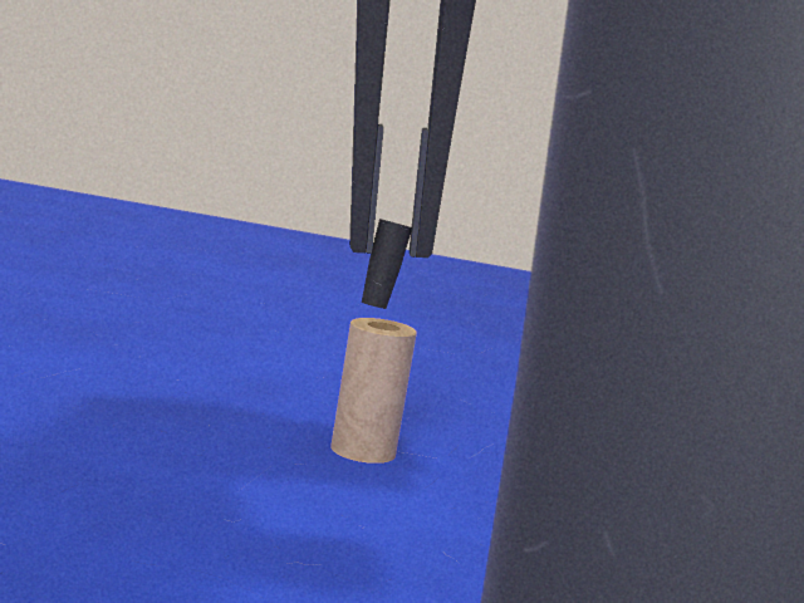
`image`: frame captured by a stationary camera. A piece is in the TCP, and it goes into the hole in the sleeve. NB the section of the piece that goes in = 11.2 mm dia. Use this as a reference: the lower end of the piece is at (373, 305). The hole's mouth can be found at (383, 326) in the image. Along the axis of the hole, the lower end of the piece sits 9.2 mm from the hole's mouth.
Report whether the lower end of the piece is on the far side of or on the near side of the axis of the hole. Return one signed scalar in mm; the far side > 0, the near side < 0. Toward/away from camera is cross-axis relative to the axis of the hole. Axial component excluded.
-11

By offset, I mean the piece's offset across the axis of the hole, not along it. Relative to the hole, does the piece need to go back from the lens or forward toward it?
Back from the lens, 11 mm.

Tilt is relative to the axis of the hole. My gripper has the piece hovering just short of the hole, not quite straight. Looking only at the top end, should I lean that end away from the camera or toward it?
Toward the camera.

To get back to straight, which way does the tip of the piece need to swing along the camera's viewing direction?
Away from the camera
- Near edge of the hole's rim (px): (383, 329)
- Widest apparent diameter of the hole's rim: 33 px
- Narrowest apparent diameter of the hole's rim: 7 px
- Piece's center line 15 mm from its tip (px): (385, 263)
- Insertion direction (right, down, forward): [-0.16, 0.97, 0.20]
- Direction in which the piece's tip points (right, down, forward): [-0.26, 0.96, 0.06]
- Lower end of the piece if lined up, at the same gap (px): (387, 301)
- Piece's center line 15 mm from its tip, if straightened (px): (380, 263)
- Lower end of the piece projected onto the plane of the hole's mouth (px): (369, 331)
